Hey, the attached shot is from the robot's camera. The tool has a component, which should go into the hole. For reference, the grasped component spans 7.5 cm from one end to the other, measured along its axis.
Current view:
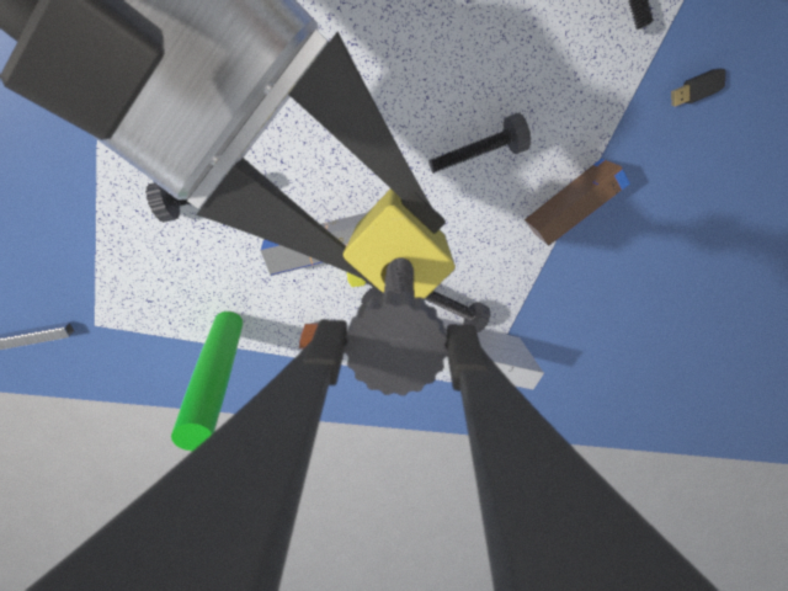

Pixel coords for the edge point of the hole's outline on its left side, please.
(380, 274)
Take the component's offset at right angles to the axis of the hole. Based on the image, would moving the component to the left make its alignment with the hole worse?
No
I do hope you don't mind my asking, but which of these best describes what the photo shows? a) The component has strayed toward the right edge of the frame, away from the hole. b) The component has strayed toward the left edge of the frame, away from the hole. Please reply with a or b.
a
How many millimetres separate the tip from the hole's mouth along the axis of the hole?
1.9 mm
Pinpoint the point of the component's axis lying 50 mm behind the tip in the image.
(397, 315)
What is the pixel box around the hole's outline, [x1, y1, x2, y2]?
[380, 261, 409, 288]
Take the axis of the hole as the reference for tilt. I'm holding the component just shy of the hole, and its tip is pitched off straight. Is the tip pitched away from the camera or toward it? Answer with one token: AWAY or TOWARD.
AWAY
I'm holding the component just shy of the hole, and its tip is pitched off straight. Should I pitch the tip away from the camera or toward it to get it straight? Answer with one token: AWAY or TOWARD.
TOWARD
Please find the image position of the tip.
(400, 269)
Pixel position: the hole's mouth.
(394, 274)
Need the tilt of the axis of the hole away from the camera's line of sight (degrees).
20°
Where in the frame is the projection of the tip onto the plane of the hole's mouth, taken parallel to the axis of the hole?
(400, 268)
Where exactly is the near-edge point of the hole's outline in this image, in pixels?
(395, 261)
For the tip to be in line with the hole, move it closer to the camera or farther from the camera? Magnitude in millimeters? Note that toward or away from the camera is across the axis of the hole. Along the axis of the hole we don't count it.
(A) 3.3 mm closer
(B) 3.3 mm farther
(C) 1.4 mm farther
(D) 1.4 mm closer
B
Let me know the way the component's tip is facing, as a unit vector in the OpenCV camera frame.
[0.03, -0.36, 0.93]
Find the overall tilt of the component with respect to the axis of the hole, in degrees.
2°
